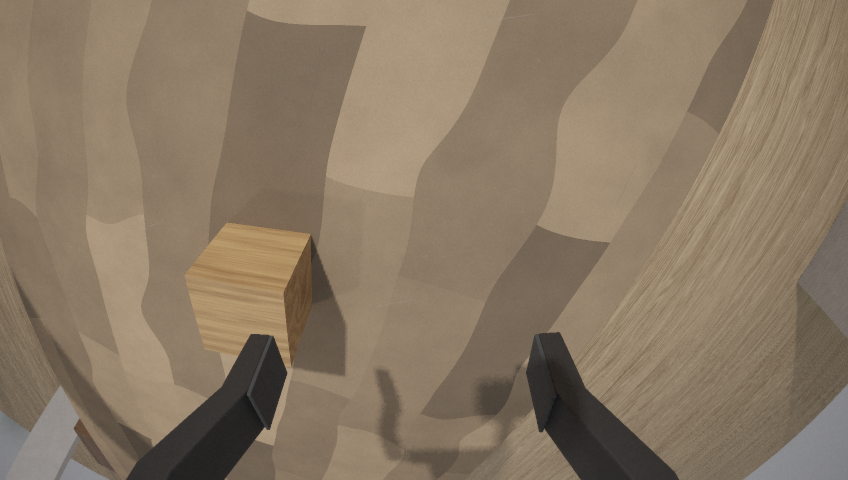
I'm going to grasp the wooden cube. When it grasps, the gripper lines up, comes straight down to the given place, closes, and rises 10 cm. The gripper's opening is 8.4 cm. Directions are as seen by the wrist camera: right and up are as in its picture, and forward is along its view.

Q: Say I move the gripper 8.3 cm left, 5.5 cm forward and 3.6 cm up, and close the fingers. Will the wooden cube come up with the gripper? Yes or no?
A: No

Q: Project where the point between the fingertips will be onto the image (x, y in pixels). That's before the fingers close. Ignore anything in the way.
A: [240, 244]

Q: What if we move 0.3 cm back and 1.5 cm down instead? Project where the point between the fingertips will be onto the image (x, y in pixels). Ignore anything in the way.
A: [402, 404]

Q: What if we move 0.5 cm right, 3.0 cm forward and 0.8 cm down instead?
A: [418, 355]
